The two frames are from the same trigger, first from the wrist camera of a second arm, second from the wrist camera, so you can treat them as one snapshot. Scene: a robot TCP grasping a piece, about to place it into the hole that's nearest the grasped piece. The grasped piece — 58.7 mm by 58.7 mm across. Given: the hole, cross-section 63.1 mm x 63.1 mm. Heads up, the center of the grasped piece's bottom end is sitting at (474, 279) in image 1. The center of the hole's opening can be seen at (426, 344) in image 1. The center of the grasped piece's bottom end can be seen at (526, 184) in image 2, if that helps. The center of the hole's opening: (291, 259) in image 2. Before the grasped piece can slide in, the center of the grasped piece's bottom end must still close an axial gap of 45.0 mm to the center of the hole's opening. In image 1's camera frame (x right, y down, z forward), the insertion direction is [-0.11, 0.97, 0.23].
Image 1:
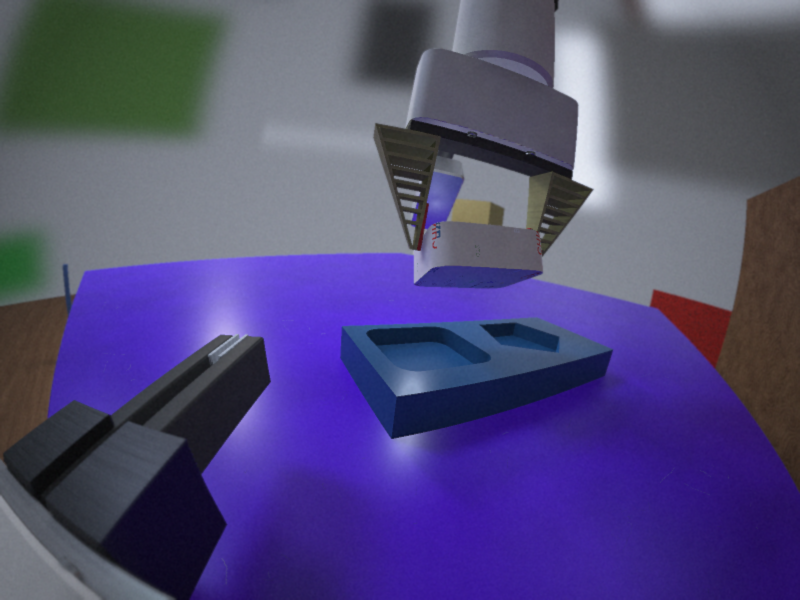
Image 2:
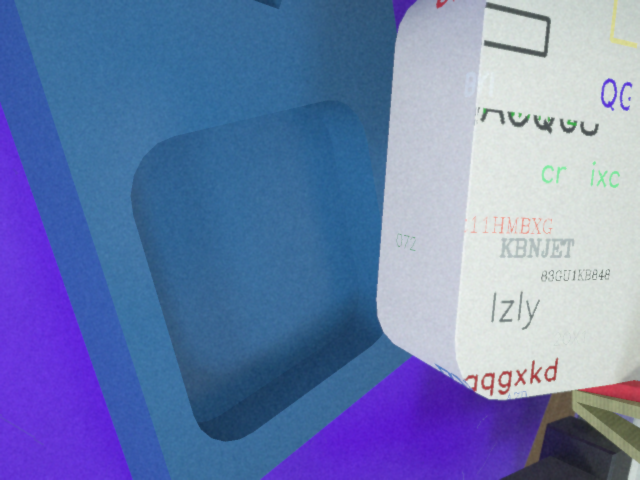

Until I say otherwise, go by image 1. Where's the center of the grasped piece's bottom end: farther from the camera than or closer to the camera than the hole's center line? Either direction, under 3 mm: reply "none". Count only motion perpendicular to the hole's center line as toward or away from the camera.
closer

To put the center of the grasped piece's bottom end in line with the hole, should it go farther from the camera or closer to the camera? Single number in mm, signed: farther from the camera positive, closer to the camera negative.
+10

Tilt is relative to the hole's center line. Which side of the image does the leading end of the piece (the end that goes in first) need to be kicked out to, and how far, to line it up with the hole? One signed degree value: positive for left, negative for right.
9.5°

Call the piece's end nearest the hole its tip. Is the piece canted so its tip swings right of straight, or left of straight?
Right

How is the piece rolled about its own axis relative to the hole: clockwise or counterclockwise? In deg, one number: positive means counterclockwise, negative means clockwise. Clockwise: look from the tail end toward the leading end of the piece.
-17.8

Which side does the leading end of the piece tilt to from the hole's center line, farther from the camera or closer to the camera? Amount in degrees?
closer, 18.8 degrees

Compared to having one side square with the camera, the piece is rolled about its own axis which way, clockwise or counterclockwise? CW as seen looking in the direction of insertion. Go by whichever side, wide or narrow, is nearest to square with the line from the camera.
counterclockwise

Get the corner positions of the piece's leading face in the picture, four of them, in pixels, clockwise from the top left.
(411, 286), (435, 264), (550, 271), (499, 289)

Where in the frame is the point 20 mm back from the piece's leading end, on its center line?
(472, 243)

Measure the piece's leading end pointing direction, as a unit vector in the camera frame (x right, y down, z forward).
[0.00, 0.99, -0.12]

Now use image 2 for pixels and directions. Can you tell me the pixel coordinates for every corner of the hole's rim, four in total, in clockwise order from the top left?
(113, 150), (358, 92), (398, 326), (208, 464)

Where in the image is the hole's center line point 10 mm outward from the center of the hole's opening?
(323, 264)

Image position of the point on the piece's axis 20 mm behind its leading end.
(629, 189)

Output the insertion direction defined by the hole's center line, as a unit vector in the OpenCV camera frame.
[-0.70, -0.06, 0.71]

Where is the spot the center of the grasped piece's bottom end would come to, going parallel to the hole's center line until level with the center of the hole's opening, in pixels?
(344, 185)

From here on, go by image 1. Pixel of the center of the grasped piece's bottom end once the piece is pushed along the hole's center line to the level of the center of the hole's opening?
(461, 356)

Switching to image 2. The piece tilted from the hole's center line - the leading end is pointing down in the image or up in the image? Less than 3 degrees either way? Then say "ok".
up

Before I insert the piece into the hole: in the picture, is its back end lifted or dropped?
Dropped

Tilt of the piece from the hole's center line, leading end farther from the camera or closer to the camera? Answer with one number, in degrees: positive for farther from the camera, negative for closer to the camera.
+20.5

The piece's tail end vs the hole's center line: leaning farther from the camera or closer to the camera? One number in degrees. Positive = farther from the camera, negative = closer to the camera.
-20.5
